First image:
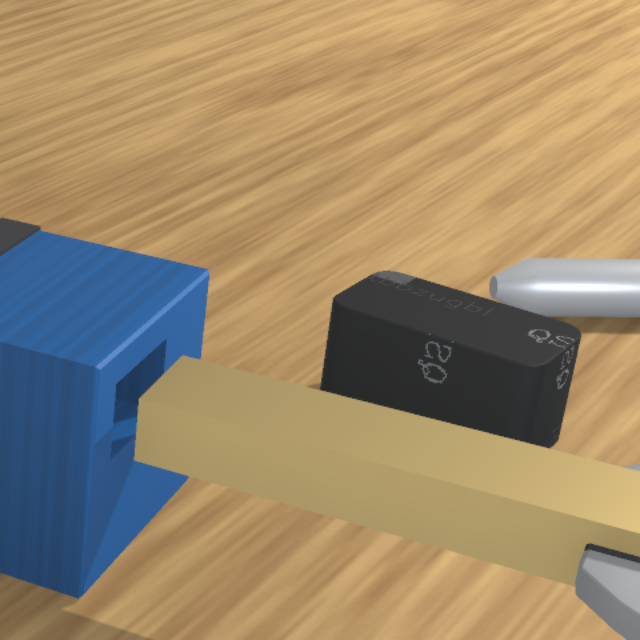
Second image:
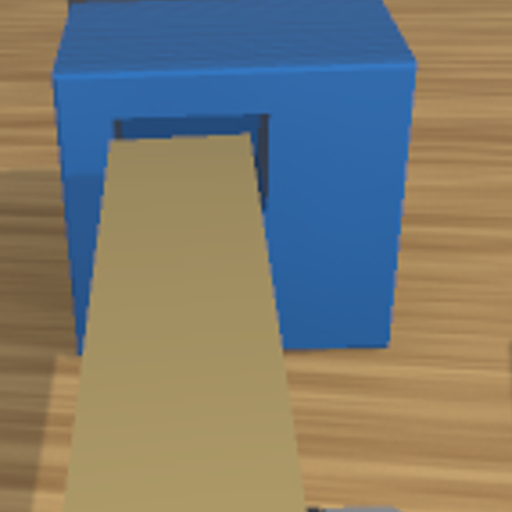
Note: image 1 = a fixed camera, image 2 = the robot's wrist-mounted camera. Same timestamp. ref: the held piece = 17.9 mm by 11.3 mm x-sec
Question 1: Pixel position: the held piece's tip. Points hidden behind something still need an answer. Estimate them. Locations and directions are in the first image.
(158, 407)
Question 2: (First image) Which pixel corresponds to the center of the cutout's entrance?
(139, 397)
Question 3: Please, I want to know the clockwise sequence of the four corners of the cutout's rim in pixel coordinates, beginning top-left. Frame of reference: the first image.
(116, 383), (166, 337), (160, 410), (110, 459)
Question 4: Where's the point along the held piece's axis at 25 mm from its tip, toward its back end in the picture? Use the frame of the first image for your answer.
(304, 446)
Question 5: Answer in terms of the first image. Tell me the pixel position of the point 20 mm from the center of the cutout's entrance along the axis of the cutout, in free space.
(253, 428)
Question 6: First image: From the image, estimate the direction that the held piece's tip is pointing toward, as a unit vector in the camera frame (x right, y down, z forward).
[-0.88, -0.25, 0.41]
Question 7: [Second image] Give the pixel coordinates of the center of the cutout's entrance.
(191, 166)
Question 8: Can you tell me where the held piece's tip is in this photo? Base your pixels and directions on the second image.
(181, 178)
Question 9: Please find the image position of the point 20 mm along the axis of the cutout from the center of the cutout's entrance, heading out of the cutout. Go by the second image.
(194, 232)
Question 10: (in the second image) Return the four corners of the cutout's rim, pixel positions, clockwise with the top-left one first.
(112, 118), (269, 113), (267, 211), (118, 215)
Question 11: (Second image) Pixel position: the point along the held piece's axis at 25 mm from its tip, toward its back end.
(182, 267)
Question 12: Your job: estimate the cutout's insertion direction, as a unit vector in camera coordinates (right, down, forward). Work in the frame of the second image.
[0.01, -0.59, 0.81]
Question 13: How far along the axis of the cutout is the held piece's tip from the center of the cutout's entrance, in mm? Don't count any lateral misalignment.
4 mm
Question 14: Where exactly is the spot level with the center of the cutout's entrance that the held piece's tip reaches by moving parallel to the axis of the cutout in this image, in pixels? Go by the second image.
(181, 166)
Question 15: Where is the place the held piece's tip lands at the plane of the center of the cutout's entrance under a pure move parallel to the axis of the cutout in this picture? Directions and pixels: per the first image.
(135, 400)
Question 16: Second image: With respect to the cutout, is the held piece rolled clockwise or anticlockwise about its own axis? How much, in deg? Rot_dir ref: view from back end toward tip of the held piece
Anticlockwise, 1 deg
